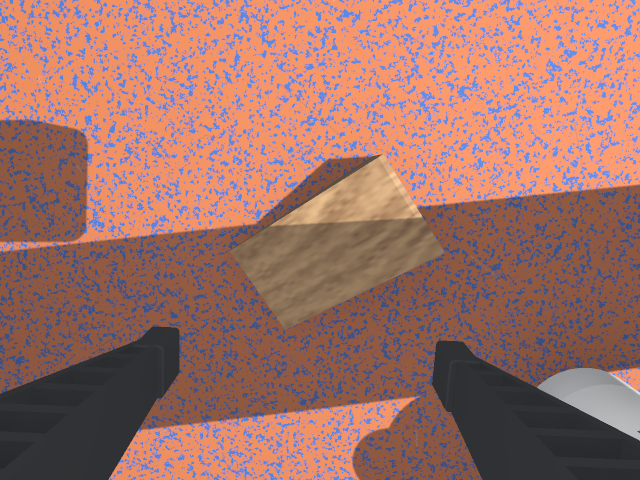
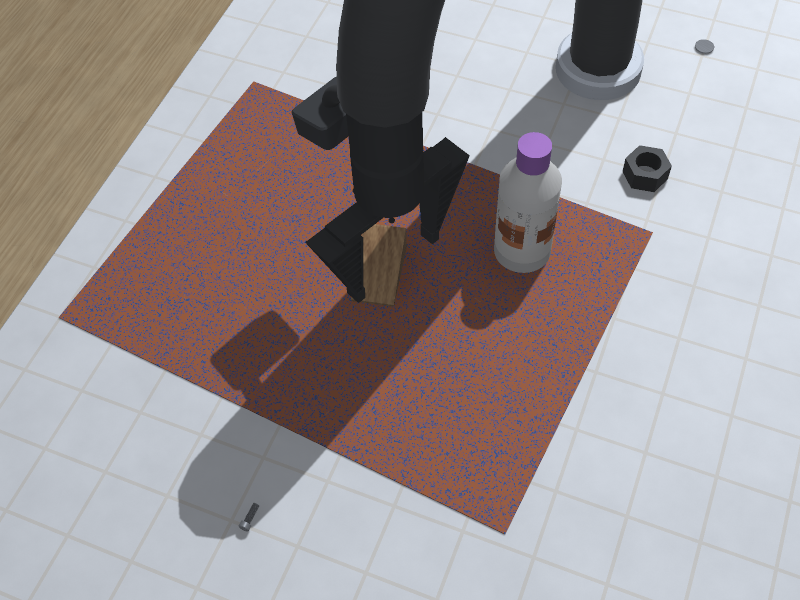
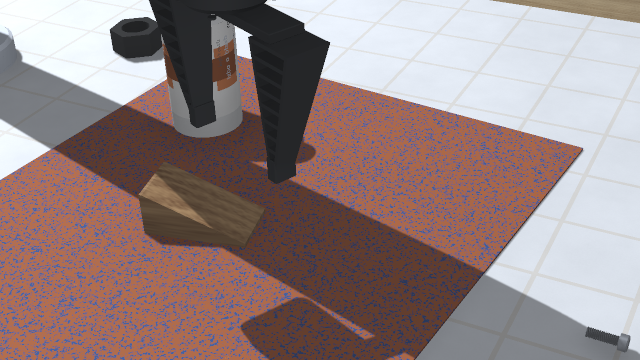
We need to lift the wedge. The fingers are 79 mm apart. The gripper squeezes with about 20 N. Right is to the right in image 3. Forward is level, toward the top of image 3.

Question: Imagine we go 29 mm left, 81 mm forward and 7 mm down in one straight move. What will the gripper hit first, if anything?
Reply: The bottle
